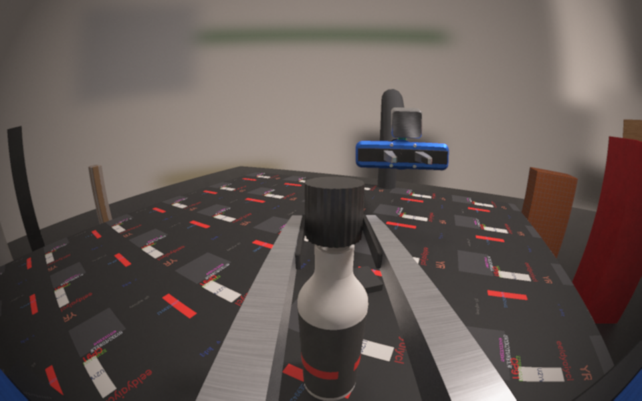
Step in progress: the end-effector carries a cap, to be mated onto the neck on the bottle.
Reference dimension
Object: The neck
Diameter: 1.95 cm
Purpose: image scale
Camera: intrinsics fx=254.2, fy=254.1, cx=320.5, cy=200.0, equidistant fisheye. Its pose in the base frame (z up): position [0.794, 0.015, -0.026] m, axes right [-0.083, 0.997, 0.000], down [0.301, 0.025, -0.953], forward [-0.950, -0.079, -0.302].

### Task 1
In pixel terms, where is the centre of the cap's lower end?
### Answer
[333, 235]
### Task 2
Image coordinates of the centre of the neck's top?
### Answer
[334, 243]
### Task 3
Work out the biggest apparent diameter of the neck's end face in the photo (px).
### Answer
39 px
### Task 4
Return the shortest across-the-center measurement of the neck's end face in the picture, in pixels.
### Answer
18 px
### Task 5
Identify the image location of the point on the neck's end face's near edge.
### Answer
[334, 253]
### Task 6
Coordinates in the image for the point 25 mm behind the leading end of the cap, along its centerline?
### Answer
[334, 182]
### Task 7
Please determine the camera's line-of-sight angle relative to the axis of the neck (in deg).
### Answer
63 deg
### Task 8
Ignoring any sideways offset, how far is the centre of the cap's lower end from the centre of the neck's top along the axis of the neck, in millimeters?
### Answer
7.1 mm
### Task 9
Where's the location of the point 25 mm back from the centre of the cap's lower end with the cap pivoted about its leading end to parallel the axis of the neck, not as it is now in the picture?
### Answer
[334, 182]
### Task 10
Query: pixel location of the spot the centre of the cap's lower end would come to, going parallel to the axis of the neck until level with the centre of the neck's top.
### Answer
[333, 249]
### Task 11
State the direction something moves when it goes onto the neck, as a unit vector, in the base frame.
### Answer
[0.00, 0.00, -1.00]
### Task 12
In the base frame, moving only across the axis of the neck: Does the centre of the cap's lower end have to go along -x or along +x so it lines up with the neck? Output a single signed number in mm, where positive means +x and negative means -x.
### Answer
-5.4
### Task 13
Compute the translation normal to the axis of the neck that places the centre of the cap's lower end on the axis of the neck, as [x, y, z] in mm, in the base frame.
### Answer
[-5.4, 0.3, 0.0]
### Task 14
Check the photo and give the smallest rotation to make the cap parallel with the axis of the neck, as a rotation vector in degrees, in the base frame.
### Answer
[0, 2, 0]
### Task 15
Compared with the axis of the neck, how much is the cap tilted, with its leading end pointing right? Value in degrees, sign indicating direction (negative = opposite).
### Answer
0
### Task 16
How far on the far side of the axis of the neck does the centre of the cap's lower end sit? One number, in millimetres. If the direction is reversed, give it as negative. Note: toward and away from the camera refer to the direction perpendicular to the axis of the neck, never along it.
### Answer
-5.4
